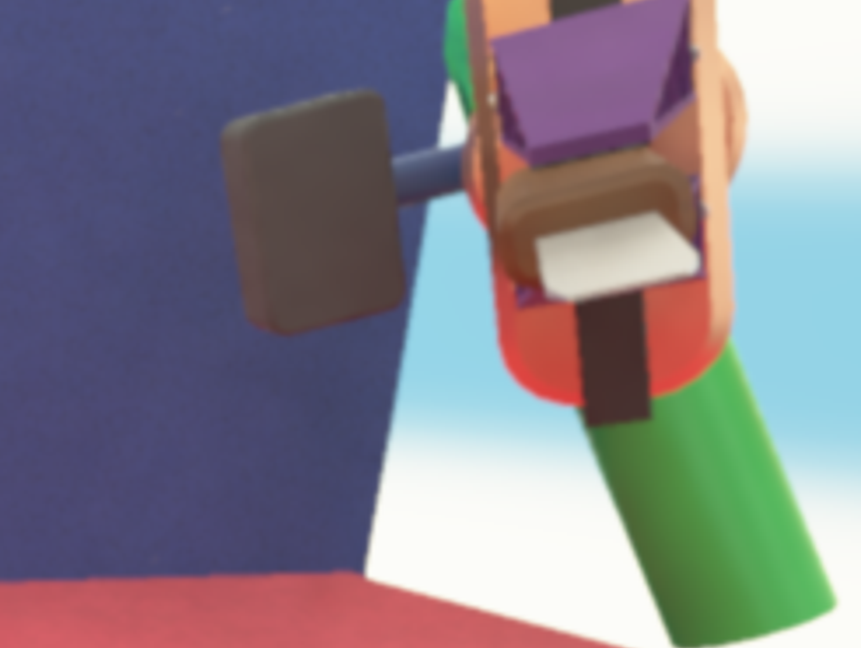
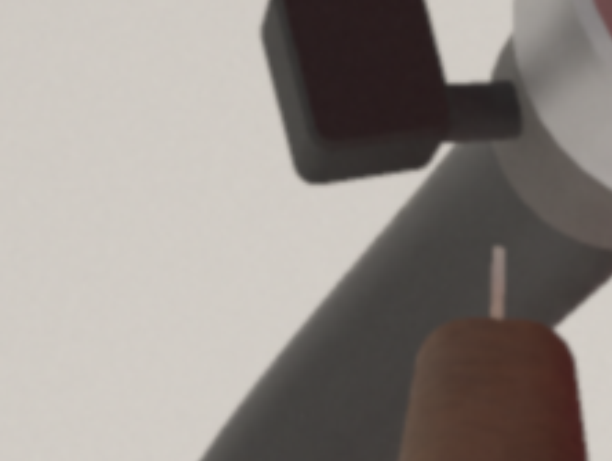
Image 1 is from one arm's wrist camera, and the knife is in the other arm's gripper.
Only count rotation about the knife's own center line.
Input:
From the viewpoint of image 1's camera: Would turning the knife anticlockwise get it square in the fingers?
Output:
No
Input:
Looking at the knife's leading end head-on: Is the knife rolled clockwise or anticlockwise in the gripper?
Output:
Anticlockwise
